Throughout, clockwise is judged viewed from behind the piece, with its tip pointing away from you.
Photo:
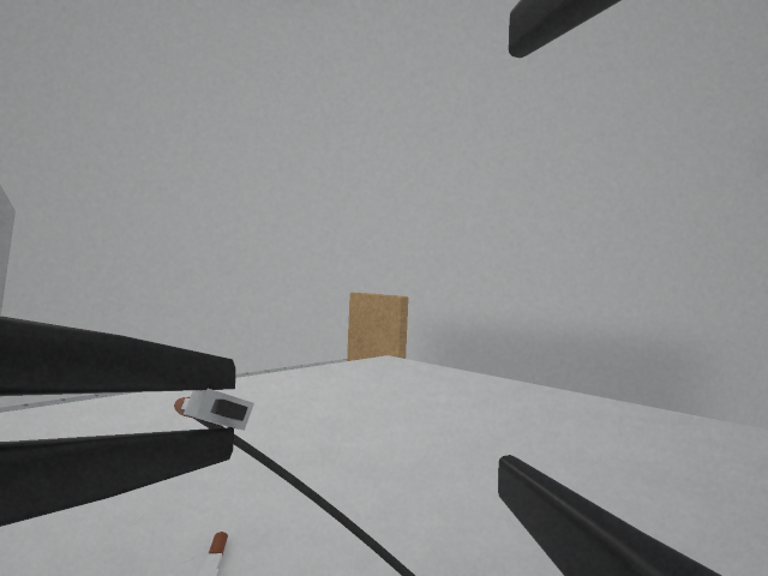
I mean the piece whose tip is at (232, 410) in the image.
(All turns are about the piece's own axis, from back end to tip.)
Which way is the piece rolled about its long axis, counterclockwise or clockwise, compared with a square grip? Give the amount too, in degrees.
Counterclockwise, 19 deg
